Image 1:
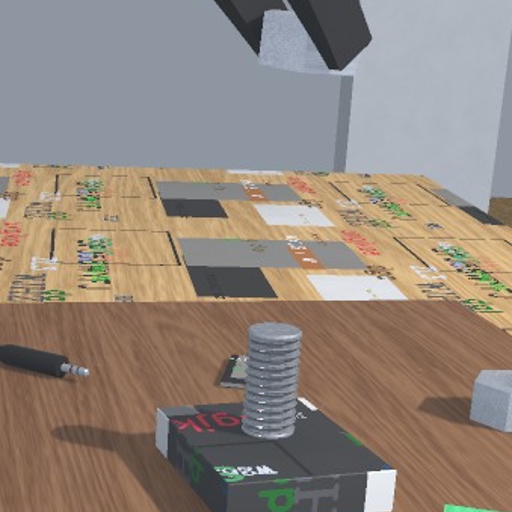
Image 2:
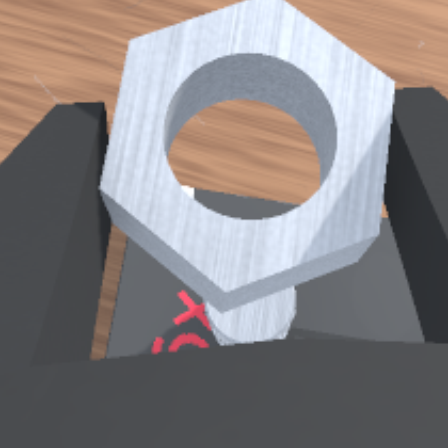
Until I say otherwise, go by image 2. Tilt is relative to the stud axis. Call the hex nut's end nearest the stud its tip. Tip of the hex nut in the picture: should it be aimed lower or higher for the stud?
higher

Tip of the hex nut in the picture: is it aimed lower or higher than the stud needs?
lower

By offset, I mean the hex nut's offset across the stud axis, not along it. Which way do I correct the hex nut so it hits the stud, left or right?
right

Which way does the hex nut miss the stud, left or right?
left

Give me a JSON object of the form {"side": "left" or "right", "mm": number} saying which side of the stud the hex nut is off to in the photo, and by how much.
{"side": "left", "mm": 0.9}

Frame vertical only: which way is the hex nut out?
Toward the top

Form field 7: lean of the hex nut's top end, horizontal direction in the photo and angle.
Right, 3°

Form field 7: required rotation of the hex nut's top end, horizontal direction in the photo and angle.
Left, 3°
